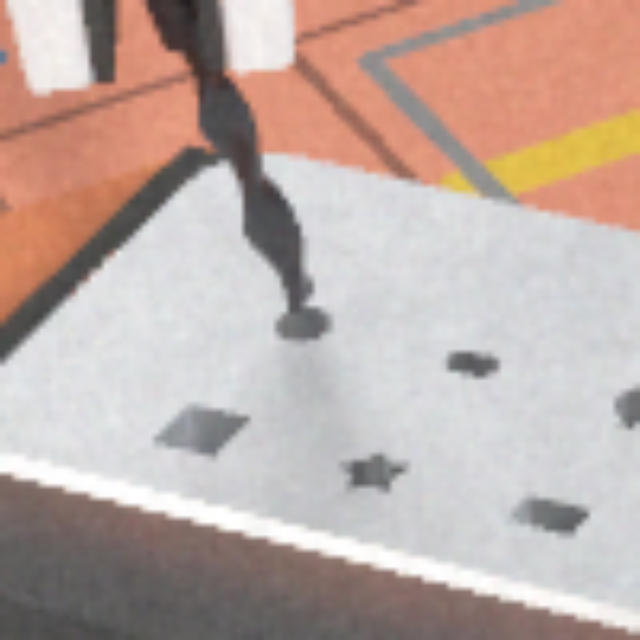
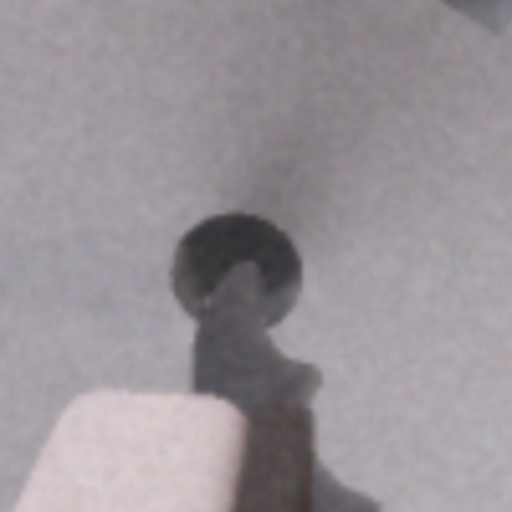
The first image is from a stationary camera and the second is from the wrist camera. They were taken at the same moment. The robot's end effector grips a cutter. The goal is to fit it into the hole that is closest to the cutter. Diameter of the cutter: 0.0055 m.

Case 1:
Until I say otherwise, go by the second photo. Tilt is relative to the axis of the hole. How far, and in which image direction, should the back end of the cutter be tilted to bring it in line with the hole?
11° to the left

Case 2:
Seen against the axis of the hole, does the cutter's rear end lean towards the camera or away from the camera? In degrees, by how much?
6 degrees towards

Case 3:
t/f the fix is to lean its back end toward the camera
false

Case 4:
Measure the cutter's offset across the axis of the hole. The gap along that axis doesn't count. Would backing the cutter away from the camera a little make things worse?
Yes

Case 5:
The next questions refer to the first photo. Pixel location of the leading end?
(300, 296)

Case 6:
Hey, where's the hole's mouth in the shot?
(303, 324)

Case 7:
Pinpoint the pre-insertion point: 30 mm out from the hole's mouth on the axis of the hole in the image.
(270, 75)

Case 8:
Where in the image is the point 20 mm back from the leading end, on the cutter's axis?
(236, 146)

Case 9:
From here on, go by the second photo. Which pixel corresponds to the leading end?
(230, 315)

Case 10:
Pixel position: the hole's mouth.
(236, 274)

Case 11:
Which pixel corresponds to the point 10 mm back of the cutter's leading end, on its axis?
(262, 397)

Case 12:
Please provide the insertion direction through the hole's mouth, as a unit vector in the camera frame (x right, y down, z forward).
[0.01, -0.33, 0.94]

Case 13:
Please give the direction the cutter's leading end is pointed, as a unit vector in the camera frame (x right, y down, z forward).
[-0.21, -0.27, 0.94]

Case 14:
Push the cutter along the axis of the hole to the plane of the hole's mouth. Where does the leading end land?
(235, 289)

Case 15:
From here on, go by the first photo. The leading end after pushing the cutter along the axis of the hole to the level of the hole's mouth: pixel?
(303, 320)

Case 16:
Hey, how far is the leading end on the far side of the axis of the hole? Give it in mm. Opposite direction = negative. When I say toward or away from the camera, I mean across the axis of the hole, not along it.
0.7

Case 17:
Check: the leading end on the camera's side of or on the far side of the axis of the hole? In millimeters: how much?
0.7 mm to the far side
